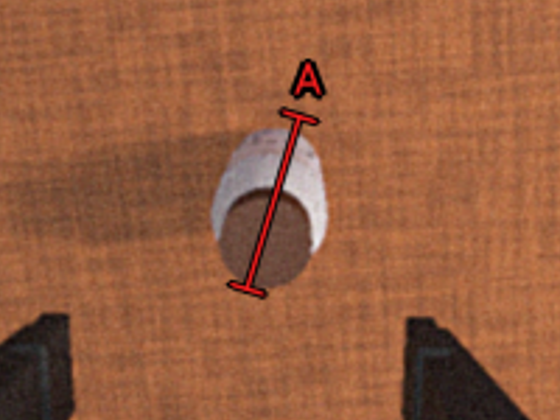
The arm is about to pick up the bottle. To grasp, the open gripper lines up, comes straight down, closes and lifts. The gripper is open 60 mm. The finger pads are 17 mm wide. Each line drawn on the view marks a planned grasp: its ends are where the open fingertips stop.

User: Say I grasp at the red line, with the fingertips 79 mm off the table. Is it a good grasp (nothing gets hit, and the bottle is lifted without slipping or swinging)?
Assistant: Yes.
